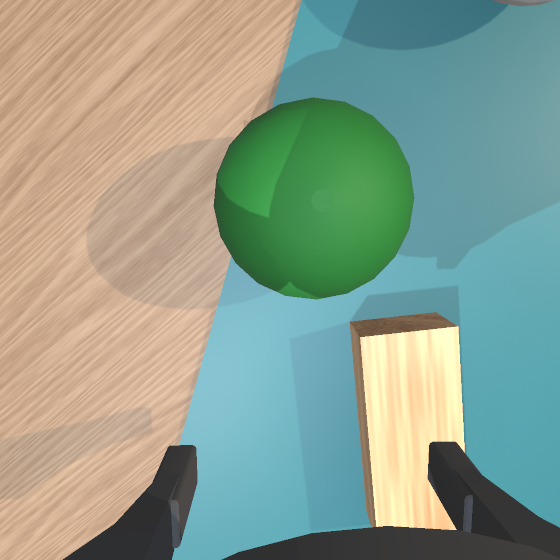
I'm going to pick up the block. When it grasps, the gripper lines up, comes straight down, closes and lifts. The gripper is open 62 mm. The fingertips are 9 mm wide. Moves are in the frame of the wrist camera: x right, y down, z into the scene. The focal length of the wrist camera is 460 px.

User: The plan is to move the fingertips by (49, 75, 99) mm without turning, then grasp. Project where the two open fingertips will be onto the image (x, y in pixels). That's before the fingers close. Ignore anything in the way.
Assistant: (335, 538) and (463, 536)

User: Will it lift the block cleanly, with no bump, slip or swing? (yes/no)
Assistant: no
